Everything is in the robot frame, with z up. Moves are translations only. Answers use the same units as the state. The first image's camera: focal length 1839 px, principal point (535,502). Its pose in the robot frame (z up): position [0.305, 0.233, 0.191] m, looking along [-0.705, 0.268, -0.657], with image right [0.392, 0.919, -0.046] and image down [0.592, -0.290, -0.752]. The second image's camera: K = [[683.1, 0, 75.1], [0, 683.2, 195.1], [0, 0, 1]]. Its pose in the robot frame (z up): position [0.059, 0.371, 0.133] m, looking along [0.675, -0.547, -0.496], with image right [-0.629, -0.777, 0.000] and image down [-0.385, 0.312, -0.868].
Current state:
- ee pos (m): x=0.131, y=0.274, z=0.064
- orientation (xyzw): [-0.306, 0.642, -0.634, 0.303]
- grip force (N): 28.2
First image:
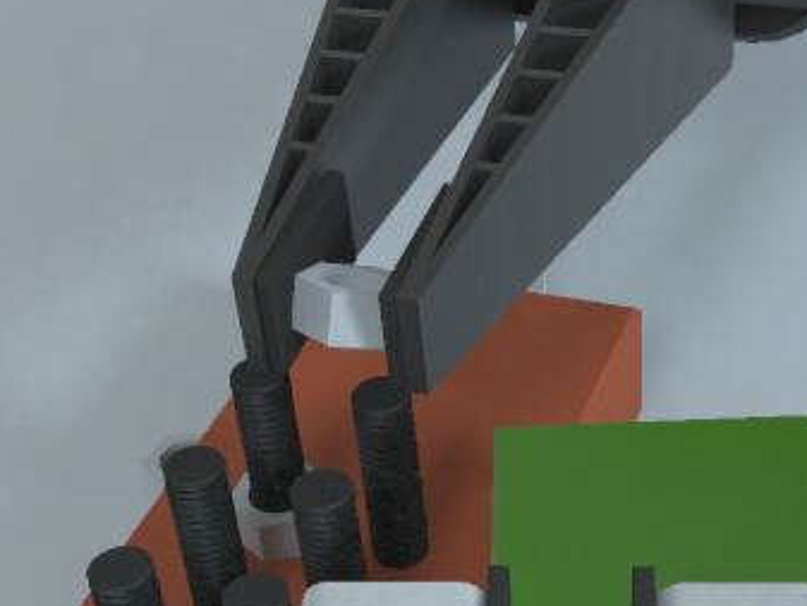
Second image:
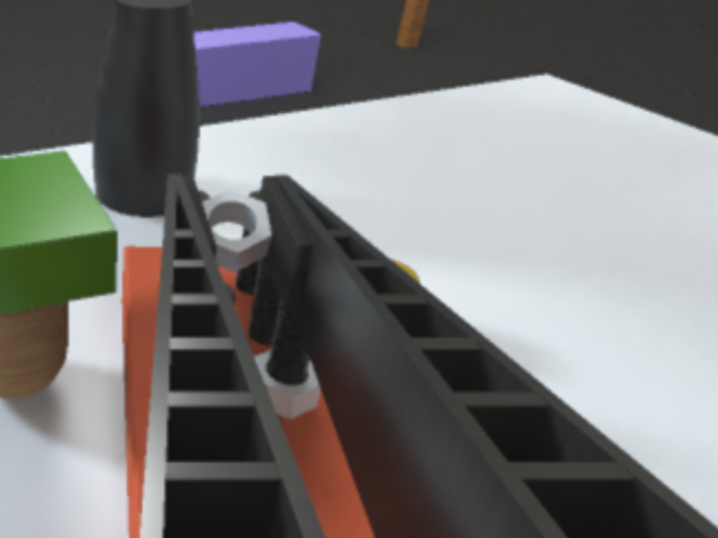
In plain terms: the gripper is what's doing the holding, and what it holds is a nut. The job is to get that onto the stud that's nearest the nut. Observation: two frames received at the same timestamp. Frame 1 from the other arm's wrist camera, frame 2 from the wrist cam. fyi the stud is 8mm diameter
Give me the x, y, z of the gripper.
x=0.131, y=0.274, z=0.064
